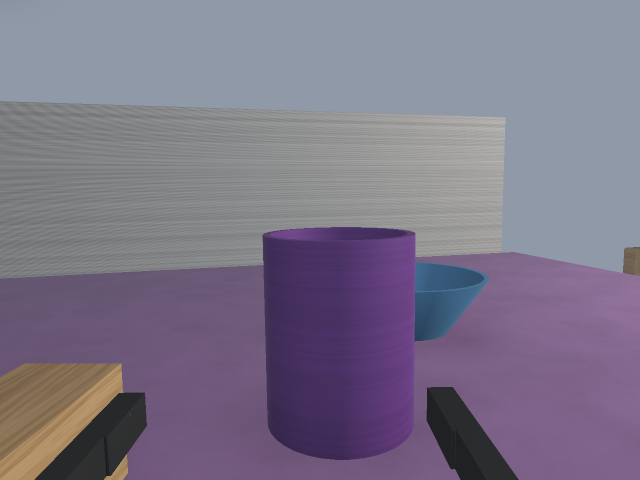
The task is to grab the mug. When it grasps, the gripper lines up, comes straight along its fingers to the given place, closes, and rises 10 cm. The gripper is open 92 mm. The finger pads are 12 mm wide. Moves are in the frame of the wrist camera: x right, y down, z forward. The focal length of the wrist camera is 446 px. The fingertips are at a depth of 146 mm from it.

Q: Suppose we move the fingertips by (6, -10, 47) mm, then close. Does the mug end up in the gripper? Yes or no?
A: No

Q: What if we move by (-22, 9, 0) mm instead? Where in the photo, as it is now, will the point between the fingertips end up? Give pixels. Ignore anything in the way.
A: (220, 433)

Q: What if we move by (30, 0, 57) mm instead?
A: (361, 359)

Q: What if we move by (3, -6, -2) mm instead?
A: (295, 391)

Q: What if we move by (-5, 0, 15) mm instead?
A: (276, 390)

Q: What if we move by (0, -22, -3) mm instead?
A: (286, 341)

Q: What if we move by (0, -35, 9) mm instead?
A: (288, 297)

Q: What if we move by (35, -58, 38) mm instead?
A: (378, 231)
